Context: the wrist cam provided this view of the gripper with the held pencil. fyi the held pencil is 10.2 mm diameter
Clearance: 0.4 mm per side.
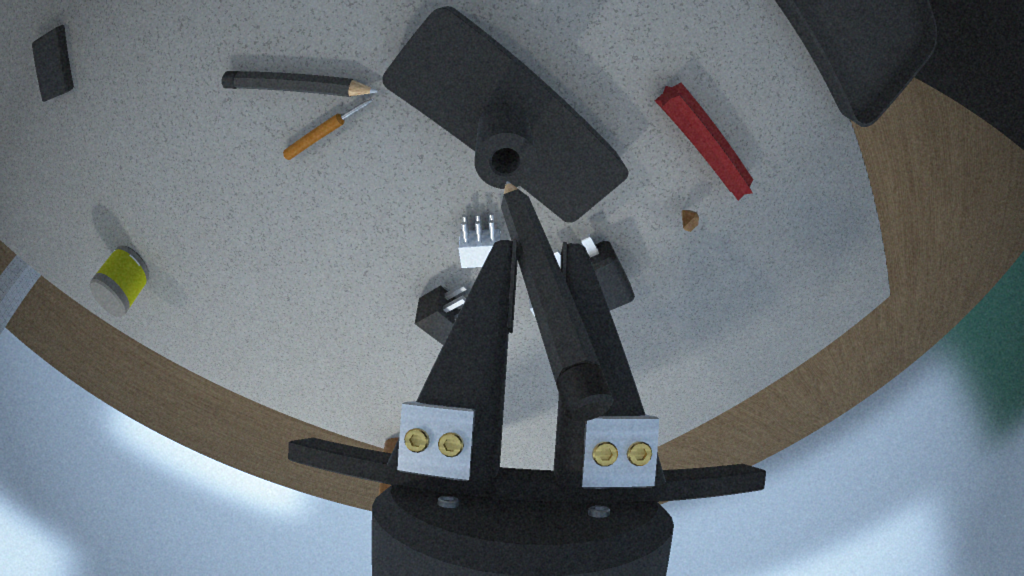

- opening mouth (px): (506,161)
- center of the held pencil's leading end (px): (507,182)
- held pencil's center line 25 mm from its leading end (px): (521,219)
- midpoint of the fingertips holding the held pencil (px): (539,246)
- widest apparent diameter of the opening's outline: 29 px
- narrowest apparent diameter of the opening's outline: 26 px
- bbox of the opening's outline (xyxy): [491, 148, 520, 174]
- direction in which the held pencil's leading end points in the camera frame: [-0.19, -0.68, 0.71]
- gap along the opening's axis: 8.1 mm
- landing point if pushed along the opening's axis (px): (506,172)
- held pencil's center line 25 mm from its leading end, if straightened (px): (509,219)

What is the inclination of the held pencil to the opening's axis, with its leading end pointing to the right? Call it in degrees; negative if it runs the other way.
-8

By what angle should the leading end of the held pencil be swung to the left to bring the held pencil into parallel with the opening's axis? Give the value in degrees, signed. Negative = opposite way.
-8

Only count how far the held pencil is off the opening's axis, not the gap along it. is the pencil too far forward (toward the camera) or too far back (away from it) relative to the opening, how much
too far back, 4.7 mm

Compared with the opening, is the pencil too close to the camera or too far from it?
Too far
